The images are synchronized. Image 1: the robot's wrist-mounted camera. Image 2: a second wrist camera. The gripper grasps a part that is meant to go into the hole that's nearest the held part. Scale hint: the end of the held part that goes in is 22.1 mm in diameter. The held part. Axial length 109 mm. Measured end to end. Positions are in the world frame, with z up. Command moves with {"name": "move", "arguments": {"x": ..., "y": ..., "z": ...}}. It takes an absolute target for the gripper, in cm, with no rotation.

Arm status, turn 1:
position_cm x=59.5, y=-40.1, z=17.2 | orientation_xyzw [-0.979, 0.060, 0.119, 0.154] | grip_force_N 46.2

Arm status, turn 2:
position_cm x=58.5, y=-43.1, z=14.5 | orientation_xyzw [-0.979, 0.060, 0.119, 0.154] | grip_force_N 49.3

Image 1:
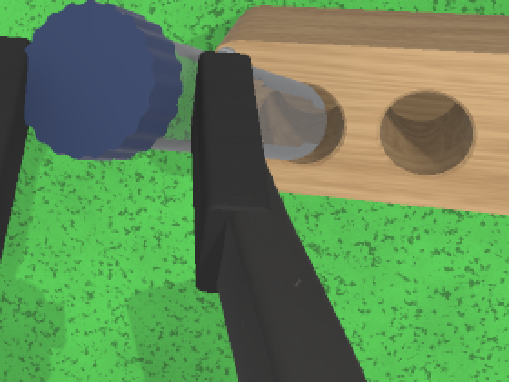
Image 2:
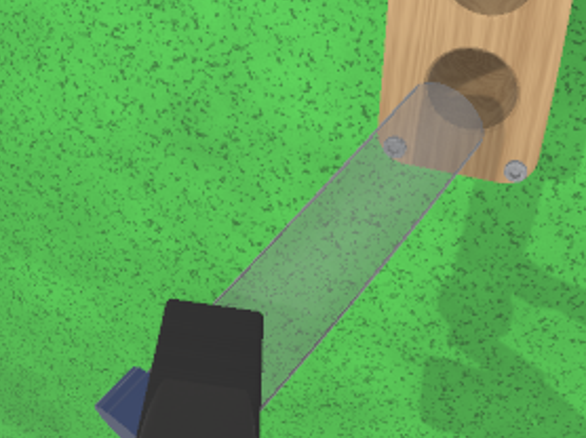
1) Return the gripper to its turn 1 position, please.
{"name": "move", "arguments": {"x": 59.5, "y": -40.1, "z": 17.2}}
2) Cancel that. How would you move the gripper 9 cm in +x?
{"name": "move", "arguments": {"x": 67.5, "y": -43.1, "z": 14.5}}
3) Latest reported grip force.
49.3 N
